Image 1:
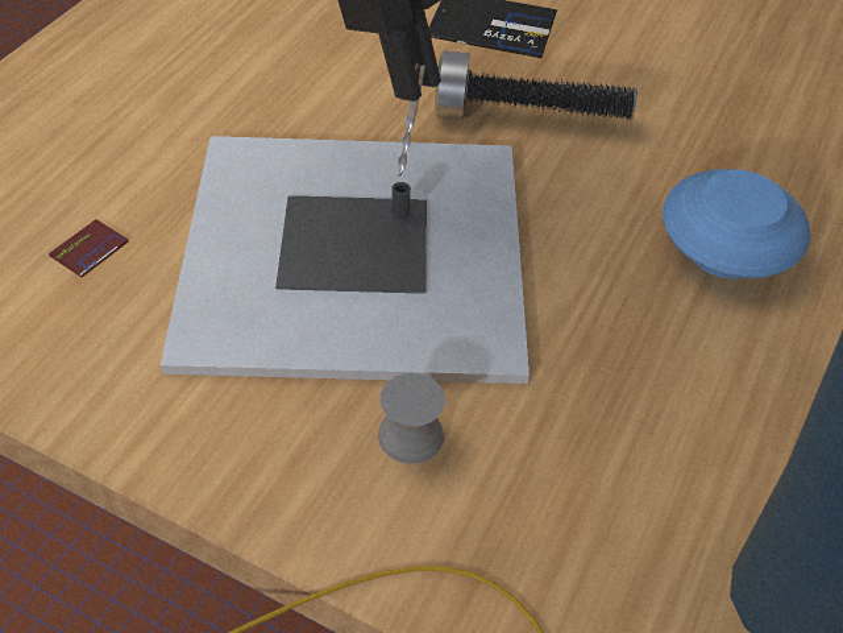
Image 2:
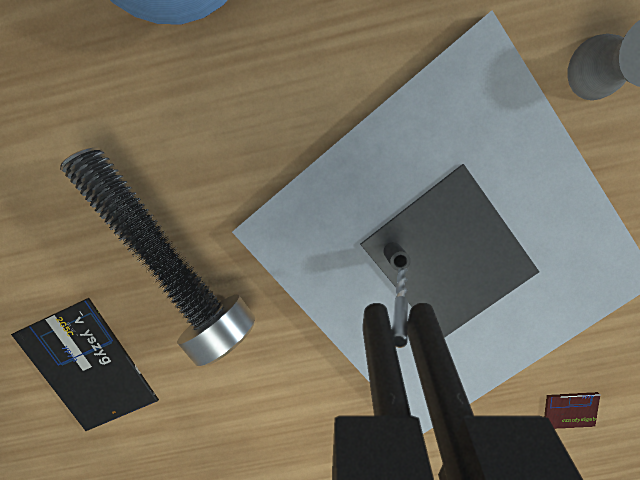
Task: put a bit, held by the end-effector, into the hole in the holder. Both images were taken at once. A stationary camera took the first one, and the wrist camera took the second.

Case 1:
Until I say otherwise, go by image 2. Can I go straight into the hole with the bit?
No. Swing the bit's rear end 14 deg right, pivoting on its leading end. Shift the bit 0.06 cm right and 0.17 cm up in the image. Then guide it straight in.
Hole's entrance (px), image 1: (401, 188)
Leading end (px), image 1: (399, 174)
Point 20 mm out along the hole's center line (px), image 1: (401, 158)
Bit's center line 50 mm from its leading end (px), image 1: (417, 84)
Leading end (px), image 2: (402, 270)
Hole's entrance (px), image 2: (400, 261)
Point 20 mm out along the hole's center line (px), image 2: (411, 276)
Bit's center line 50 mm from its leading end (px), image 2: (400, 323)
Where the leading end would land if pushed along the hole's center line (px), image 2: (398, 264)
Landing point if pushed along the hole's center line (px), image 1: (399, 186)
